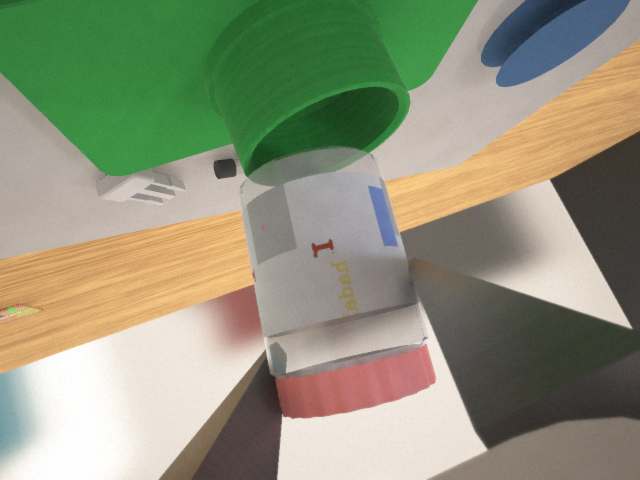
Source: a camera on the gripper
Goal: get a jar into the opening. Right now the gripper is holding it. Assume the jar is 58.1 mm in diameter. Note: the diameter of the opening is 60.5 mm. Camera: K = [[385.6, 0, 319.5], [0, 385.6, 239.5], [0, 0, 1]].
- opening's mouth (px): [328, 143]
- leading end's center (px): [309, 180]
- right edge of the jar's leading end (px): [373, 162]
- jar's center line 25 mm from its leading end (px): [322, 238]
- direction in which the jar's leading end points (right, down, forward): [-0.22, -0.94, 0.25]
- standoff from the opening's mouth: 7 mm
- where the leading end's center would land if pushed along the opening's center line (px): [302, 165]
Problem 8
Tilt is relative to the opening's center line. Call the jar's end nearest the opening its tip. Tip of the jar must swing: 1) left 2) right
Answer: 1
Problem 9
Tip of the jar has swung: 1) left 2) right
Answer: 2
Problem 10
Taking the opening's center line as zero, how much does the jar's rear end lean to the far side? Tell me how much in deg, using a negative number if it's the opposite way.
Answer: -4
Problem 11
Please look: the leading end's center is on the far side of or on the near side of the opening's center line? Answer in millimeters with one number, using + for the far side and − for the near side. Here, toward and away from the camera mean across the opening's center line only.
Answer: 9
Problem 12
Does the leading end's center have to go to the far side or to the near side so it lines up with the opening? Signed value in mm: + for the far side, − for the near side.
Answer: -9
